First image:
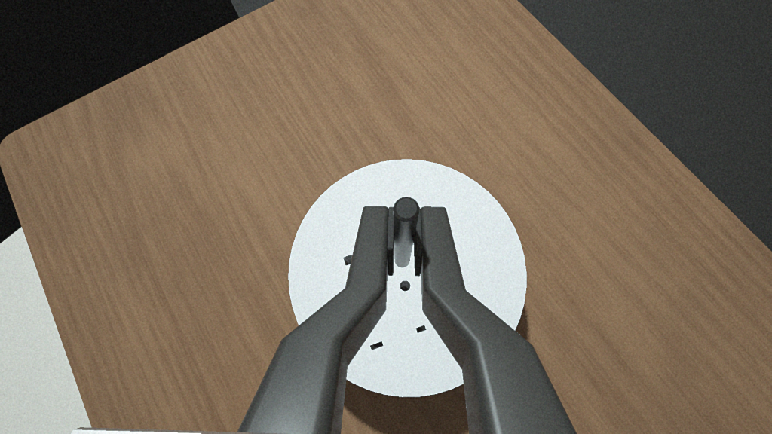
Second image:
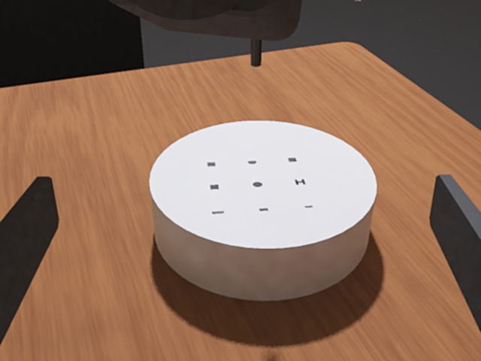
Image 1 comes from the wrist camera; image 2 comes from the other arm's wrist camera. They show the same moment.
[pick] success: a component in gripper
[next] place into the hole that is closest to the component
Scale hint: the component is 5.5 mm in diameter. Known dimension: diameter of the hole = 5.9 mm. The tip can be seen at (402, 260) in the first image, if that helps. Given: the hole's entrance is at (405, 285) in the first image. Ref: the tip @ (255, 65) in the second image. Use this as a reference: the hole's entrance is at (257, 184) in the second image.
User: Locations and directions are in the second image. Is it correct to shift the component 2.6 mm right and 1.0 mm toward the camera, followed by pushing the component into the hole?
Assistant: Yes. It's already straight, so go ahead.
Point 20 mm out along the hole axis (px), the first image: (406, 281)
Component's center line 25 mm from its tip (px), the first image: (403, 244)
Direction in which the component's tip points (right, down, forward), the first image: [0.03, 0.30, 0.95]
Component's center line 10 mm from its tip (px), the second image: (256, 46)
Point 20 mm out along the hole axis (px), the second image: (258, 155)
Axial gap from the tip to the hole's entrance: 73.1 mm
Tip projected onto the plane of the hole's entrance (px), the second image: (253, 183)
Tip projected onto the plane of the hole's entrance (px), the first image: (400, 285)
